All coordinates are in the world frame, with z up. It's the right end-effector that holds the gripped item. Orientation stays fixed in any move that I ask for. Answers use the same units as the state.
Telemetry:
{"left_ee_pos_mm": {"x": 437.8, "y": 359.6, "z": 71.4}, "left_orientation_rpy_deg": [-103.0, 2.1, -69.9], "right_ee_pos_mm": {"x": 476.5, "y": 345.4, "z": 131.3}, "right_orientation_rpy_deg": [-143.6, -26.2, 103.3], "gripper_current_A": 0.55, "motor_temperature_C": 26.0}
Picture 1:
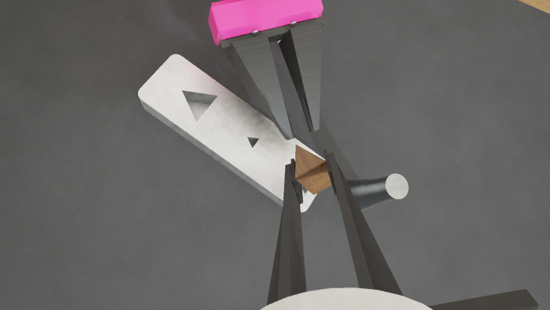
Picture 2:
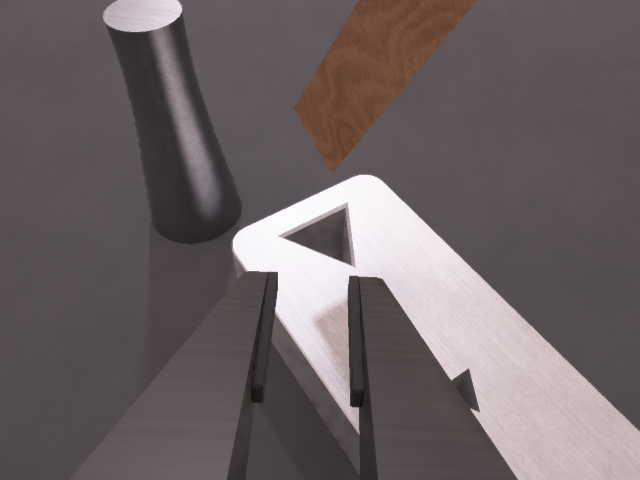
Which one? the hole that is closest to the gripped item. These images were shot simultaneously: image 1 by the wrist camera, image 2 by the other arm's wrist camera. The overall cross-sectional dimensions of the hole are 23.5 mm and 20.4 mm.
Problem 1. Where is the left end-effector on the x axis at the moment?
437.8
